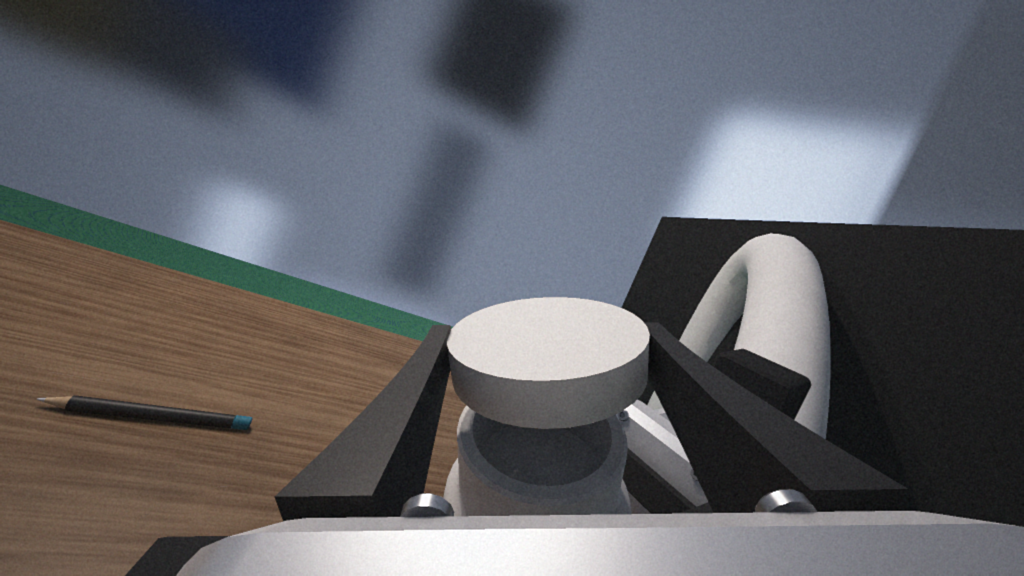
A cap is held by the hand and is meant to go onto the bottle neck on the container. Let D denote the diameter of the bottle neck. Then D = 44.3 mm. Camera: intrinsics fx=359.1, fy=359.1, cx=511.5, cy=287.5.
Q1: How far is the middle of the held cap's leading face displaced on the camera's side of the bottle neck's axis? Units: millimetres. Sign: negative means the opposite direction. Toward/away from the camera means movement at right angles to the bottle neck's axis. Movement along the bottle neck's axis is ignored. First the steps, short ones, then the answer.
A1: Leading end at [547, 367], bottle neck at [541, 424]
Gap along the axis ≈ 14.4 mm
Pushed straight on, it lands at [543, 410]
Its miss has a component of 14.5 px away from the camera
Scale that way ≈ 2.63 px/mm
Offset = 14.5 / 2.63 = 5.5 mm
So: -5.5
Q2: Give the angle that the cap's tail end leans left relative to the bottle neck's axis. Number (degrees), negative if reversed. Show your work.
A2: Leading end at [547, 367]
10 mm back along its center line: [545, 332]
If it were straight, that would be at [549, 333]
The difference has a component of 4.4 px left
At about 3.97 px/mm, that's 4.4 / 3.97 = 1.1 mm
Its tail end leans asin(1.1 / 10) = 6° that way, so its leading end points right
So: +6
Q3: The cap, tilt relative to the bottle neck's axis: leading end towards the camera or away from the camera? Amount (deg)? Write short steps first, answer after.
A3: Leading end at [547, 367]
10 mm back along its center line: [545, 332]
If it were straight, that would be at [549, 333]
The difference has a component of 1.9 px away from the camera
At about 1.98 px/mm, that's 1.9 / 1.98 = 1.0 mm
Its tail end leans asin(1.0 / 10) = 6° that way, so its leading end points towards the camera
So: towards, 6°
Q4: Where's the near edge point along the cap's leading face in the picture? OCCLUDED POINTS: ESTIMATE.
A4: [541, 429]
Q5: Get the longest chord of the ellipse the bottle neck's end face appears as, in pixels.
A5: 165 px
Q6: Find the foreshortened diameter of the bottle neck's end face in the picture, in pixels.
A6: 122 px
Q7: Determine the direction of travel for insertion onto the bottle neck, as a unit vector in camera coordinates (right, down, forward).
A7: [-0.03, 0.92, 0.39]
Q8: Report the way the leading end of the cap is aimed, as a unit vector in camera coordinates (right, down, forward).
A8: [0.07, 0.96, 0.28]
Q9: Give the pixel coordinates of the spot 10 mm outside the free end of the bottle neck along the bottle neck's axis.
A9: [543, 393]
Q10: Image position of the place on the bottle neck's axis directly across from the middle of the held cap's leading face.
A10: [544, 379]
